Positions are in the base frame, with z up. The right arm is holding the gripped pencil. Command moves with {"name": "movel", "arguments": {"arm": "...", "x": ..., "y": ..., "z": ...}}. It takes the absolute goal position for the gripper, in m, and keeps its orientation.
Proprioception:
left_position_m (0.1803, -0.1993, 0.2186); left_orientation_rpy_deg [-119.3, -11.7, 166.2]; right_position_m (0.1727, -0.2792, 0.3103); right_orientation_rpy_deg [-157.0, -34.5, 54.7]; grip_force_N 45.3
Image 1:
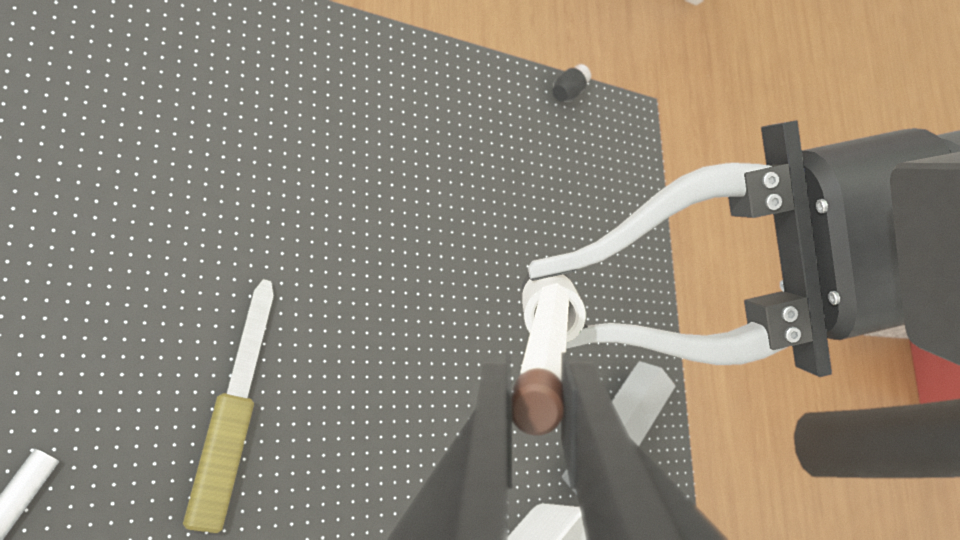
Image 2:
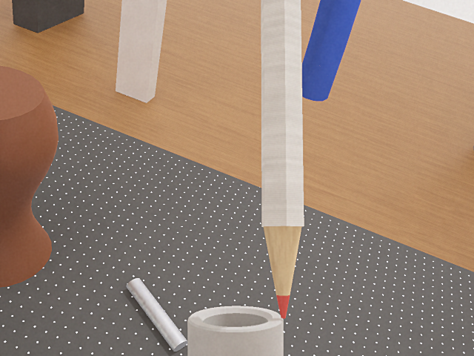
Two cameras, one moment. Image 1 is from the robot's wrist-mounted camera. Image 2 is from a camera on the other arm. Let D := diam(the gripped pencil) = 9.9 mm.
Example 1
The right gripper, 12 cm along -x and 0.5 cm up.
{"name": "movel", "arguments": {"arm": "right", "x": 0.0527, "y": -0.2792, "z": 0.3153}}
